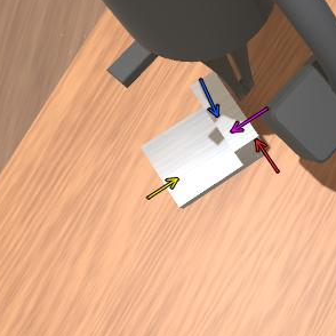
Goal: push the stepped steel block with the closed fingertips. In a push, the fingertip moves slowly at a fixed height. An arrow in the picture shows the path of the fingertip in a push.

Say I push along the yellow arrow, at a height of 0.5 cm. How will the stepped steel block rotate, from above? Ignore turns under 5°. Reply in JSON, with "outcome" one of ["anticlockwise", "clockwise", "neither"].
{"outcome": "neither"}
